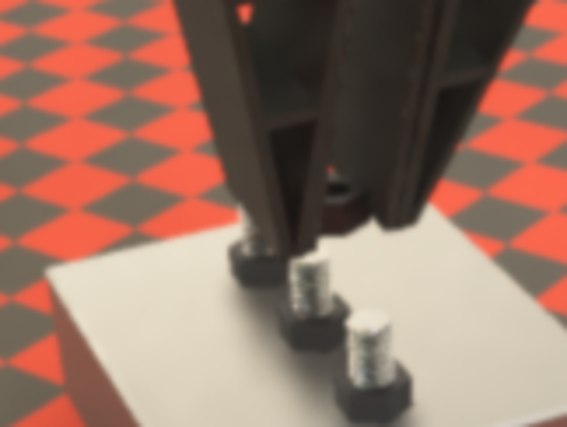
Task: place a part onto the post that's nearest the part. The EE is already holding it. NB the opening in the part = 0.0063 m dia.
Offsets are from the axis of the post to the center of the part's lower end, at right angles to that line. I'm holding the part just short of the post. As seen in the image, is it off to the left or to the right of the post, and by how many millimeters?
To the left, 4 mm
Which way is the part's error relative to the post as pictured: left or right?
Left
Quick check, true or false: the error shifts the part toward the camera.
False
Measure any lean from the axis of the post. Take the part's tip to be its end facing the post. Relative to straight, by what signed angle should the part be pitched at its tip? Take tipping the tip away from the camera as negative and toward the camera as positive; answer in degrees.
-5°
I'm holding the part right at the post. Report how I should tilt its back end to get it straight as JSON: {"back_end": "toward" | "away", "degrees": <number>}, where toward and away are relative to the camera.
{"back_end": "toward", "degrees": 5}
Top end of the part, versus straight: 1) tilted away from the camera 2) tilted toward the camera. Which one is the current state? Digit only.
1
